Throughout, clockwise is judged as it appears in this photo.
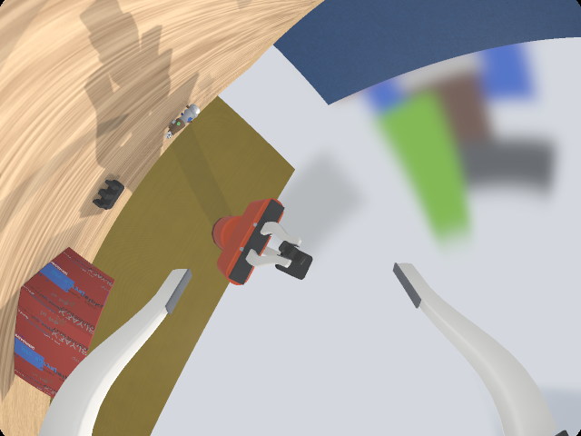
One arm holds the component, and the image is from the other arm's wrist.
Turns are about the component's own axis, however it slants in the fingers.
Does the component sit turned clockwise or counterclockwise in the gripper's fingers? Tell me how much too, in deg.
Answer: Clockwise, 9 degrees
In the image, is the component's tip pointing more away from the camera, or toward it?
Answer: Toward
